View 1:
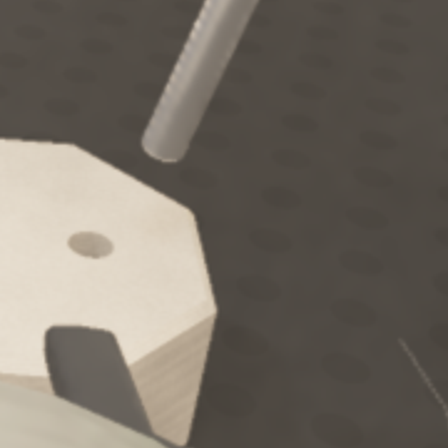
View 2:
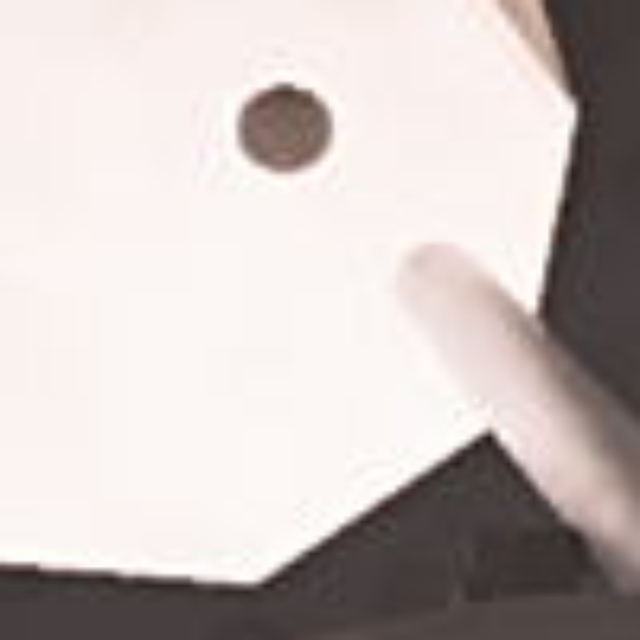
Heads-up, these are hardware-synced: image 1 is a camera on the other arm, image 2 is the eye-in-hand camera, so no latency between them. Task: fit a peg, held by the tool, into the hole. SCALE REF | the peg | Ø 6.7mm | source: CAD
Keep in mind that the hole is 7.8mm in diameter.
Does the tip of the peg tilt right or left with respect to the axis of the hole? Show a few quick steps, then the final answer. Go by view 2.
Tip at (436, 283)
30 mm back along its center line: (558, 421)
If it were straight, that would be at (470, 505)
The difference has a component of 94.1 px right
At about 16.92 px/mm, that's 94.1 / 16.92 = 5.6 mm
Its tail end leans asin(5.6 / 30) = 11° that way, so its tip points left
Answer: Left
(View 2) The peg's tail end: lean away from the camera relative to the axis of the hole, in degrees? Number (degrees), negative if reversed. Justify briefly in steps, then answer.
Tip at (436, 283)
30 mm back along its center line: (558, 421)
If it were straight, that would be at (470, 505)
The difference has a component of 66.7 px towards the camera
At about 14.6 px/mm, that's 66.7 / 14.6 = 4.6 mm
Its tail end leans asin(4.6 / 30) = 9° that way, so its tip points away from the camera
Answer: -9
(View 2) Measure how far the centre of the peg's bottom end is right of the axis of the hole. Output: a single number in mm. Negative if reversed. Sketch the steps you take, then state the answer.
Tip at (436, 283), hole at (285, 129)
Gap along the axis ≈ 23.9 mm
Pushed straight in, it lands at (416, 153)
Its miss has a component of 128.3 px right
Scale that way ≈ 12.71 px/mm
Offset = 128.3 / 12.71 = 10.1 mm
Answer: +10.1
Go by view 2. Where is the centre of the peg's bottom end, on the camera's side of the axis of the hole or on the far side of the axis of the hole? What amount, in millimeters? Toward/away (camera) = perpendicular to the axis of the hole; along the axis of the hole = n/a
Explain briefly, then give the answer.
View 2: tip at (436, 283), hole at (285, 129)
View 1: tip at (160, 151), hole at (90, 244)
Let g be the gap along the axis, d the offset away from view 2's camera, and s the offset to the right in view 2
s ≈ 10.1 mm
In view 2 it looks 11.1 mm out along the axis: 0.38 g + 0.92 d - 0.07 s = 11.1
In view 1 it looks 16.0 mm out along the axis: 0.83 g - 0.52 d - 0.22 s = 16.0
Solving: g = 23.8 mm, d = 3.0 mm
Answer: Far side, 3.0 mm
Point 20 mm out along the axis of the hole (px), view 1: (107, 143)
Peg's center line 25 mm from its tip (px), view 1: (228, 8)
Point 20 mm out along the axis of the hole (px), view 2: (287, 236)
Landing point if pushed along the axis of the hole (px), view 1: (137, 276)
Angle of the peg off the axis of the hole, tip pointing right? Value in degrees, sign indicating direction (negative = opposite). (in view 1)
-13
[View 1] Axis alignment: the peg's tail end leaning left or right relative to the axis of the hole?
Right
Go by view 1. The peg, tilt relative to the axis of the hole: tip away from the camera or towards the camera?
Towards
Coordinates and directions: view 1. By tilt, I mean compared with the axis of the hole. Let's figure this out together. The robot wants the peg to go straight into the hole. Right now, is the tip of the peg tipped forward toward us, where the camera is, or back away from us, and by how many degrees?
Forward toward us, 4 degrees.
